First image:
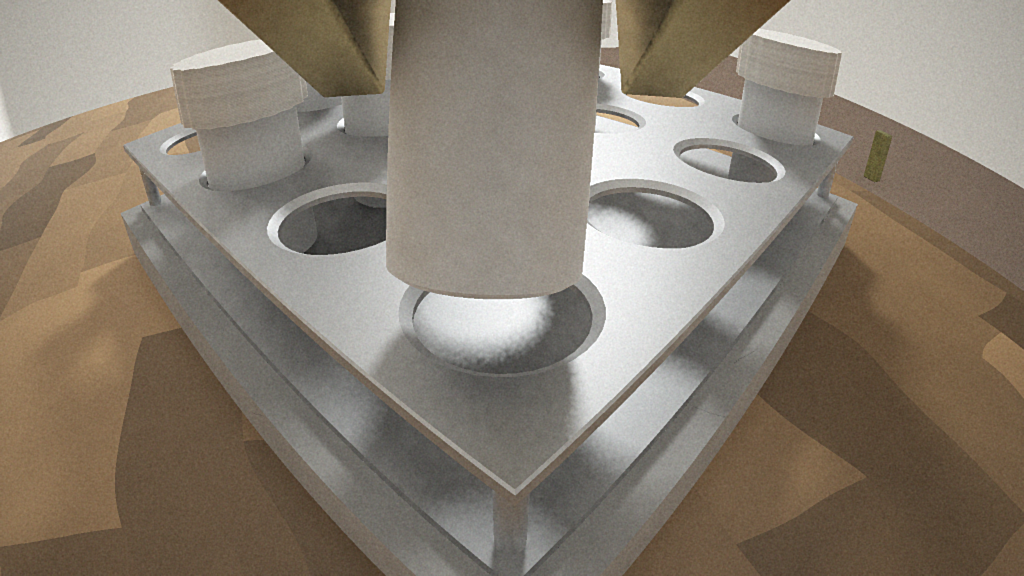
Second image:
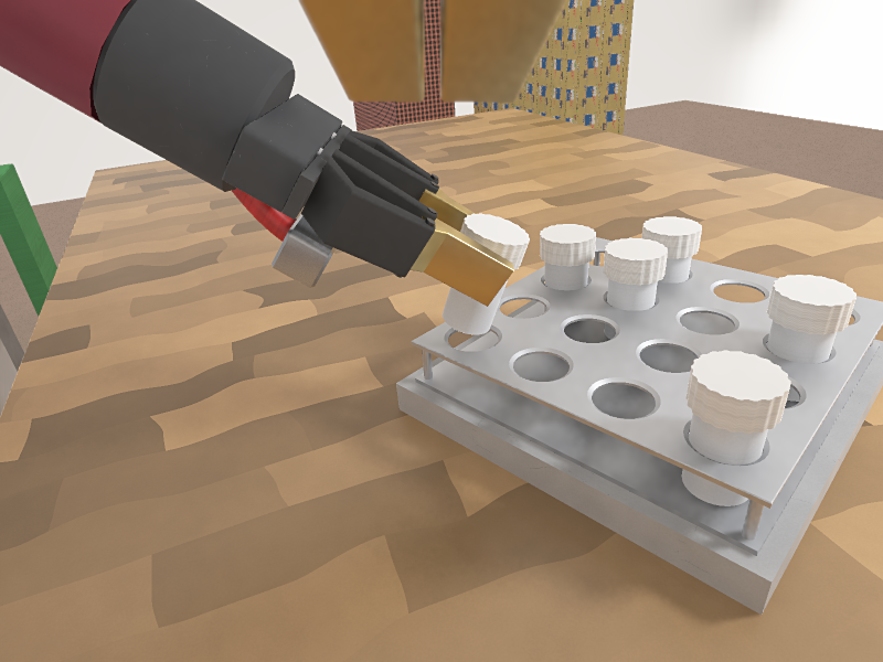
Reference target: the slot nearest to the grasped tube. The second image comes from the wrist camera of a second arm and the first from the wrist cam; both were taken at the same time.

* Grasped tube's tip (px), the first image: (484, 272)
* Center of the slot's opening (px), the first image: (502, 304)
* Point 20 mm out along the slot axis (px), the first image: (502, 186)
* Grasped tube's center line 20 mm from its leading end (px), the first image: (491, 129)
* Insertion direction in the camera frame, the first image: [-0.01, 0.81, 0.58]
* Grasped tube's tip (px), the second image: (465, 321)
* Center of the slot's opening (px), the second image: (473, 336)
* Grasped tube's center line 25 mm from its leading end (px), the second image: (478, 282)
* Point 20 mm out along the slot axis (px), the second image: (471, 304)
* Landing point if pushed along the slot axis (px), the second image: (466, 334)
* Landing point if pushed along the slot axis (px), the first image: (485, 318)
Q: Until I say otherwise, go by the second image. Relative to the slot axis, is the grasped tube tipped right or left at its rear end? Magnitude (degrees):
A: 18.7° right
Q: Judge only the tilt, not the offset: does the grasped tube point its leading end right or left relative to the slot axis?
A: Left
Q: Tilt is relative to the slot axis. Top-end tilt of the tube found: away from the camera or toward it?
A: The top end is tilted 3.3° toward the camera.
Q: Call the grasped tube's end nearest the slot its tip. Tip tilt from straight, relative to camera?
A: 3.3° away from the camera.
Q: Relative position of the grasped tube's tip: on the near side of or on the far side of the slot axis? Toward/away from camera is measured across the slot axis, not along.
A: Far side
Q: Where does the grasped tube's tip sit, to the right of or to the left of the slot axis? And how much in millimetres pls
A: 3.6 mm left
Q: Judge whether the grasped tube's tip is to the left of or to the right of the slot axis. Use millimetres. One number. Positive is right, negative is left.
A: -3.6
